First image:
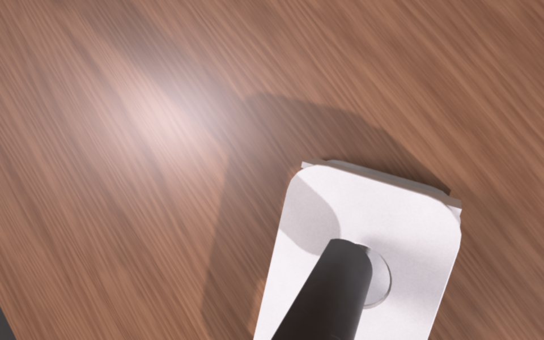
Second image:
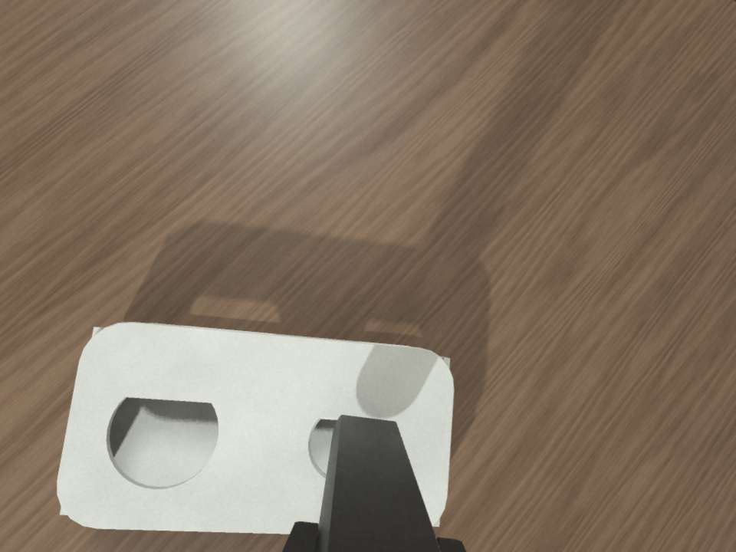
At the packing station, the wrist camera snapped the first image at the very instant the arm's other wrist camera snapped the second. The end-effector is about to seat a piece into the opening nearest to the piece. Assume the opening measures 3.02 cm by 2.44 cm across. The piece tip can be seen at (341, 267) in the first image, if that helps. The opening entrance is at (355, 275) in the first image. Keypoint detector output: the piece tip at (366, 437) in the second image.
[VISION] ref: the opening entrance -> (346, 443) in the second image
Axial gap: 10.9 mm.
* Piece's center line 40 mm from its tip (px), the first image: (316, 322)
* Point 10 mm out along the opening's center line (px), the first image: (350, 284)
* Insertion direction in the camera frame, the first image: [0.44, -0.11, 0.89]
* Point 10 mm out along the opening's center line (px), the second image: (348, 450)
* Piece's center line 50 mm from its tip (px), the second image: (371, 495)
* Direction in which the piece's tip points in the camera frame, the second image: [-0.04, 0.05, 1.00]
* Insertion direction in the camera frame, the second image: [-0.15, 0.13, 0.98]
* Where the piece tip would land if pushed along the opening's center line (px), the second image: (362, 431)
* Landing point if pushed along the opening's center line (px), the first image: (347, 259)
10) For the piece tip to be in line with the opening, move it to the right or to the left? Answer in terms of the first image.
Right
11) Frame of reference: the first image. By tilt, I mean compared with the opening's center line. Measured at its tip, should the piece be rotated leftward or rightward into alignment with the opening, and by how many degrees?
Rightward, 4°
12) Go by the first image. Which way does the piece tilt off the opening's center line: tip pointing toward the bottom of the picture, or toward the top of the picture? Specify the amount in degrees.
Up, 7°
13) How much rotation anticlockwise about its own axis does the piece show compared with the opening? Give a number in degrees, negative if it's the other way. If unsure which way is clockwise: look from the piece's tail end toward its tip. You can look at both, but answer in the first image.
-2
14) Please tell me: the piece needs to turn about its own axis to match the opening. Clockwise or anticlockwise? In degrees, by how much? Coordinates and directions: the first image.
Anticlockwise, 2°
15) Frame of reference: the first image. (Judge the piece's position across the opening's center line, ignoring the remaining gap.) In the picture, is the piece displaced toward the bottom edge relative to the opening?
No
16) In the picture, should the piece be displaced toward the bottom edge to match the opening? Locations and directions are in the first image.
Yes
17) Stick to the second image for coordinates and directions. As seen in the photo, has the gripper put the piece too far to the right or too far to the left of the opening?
It has put it too far to the right.
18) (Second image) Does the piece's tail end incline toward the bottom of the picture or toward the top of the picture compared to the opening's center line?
Down
